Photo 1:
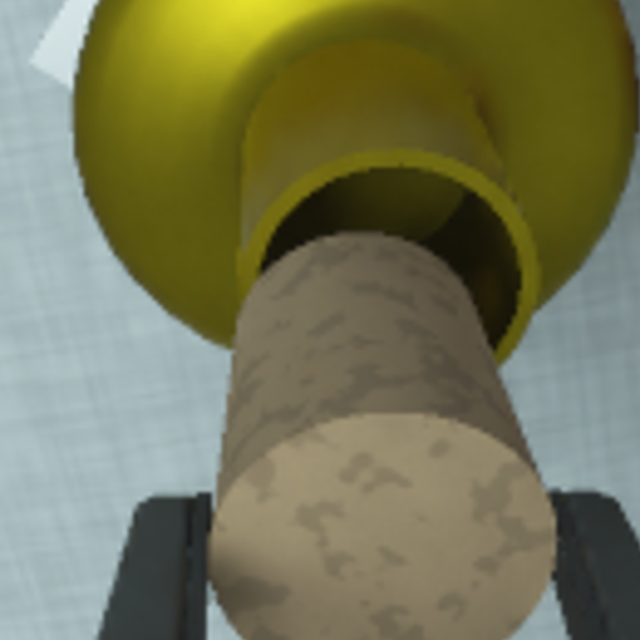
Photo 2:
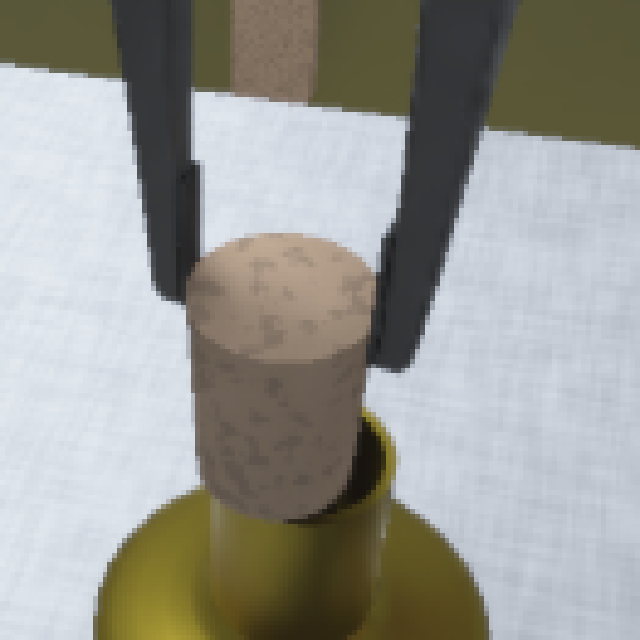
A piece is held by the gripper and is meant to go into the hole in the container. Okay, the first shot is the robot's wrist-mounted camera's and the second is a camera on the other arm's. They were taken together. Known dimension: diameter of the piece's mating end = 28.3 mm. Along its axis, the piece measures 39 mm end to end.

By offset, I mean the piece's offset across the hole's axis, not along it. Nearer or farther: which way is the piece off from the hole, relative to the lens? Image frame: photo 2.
Nearer
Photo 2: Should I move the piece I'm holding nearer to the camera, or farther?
I should move it farther.
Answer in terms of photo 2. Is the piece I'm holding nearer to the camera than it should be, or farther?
It's nearer than it should be.
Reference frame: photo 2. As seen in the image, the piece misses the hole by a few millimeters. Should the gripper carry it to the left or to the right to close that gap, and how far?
To the right, 5 mm
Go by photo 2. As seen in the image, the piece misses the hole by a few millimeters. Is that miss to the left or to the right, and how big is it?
To the left, 5 mm
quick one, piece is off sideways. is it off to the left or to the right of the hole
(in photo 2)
to the left
